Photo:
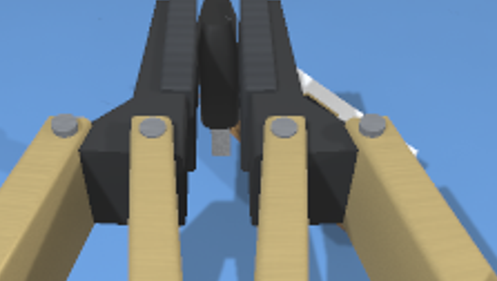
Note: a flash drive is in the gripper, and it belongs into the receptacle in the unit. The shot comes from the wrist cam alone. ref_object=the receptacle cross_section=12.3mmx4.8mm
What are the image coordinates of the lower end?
(221, 140)
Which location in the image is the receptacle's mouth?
(315, 108)
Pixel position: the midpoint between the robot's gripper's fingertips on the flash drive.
(218, 37)
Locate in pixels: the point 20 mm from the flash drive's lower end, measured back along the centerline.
(219, 80)
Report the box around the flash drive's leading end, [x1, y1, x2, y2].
[212, 124, 230, 156]
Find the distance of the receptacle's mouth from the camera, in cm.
19.7 cm
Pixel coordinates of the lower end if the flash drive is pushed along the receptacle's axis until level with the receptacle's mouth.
(221, 167)
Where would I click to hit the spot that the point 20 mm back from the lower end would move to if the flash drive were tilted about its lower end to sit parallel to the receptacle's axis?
(220, 82)
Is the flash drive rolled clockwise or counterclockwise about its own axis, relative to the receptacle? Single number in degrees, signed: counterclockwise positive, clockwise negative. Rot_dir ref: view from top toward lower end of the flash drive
-36.7
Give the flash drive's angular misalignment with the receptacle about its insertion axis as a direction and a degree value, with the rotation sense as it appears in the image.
clockwise 36.7 deg
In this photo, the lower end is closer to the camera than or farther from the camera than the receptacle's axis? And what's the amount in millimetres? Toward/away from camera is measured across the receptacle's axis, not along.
24.7 mm closer
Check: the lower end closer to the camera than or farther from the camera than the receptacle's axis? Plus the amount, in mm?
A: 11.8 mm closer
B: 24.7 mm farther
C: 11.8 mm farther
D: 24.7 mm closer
D
